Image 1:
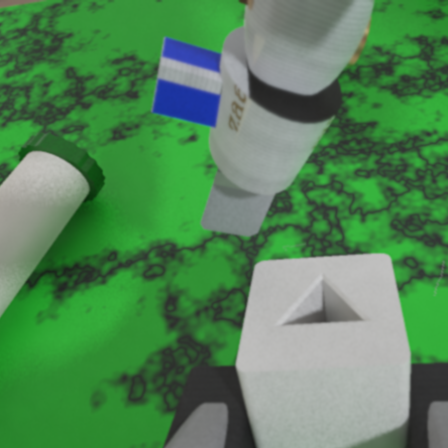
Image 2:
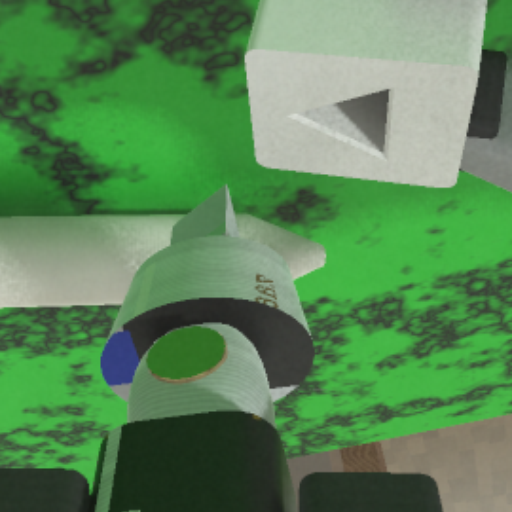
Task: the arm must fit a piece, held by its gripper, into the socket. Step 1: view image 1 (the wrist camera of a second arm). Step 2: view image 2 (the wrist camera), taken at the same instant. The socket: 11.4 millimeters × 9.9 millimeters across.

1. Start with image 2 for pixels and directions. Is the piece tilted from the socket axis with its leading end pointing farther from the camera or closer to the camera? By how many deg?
Farther, 29°
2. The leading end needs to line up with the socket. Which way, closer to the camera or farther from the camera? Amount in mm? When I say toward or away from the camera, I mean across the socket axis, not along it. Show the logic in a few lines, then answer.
Image 2: leading end at (214, 212), socket at (355, 122)
Image 1: leading end at (226, 223), socket at (322, 304)
Let g be the gap along the axis, d the offset away from image 2's camera, and s the offset to the right in image 2
s ≈ -13.7 mm
In image 2 it looks 13.8 mm out along the axis: 0.8 g + 0.6 d + 0.05 s = 13.8
In image 1 it looks -14.3 mm across the axis (right is positive): -0.97 d - 0.23 s = -14.3
Solving: g = 4.6 mm, d = 18.0 mm
Answer: Closer, 18.0 mm
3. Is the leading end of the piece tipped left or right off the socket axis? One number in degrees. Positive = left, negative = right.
+8
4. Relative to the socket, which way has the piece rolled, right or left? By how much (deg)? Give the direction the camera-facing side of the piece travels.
Left, 10°
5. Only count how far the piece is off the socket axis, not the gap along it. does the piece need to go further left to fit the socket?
no
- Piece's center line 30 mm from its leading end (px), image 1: (287, 61)
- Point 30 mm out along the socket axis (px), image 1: (300, 89)
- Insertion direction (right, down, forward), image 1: [0.08, 0.84, 0.54]
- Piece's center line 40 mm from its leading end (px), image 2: (200, 440)
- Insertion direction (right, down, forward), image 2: [0.26, -0.85, 0.45]
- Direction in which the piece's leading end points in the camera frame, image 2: [0.10, -0.55, 0.83]
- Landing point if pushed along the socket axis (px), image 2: (222, 183)
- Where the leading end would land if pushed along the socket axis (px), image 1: (231, 246)
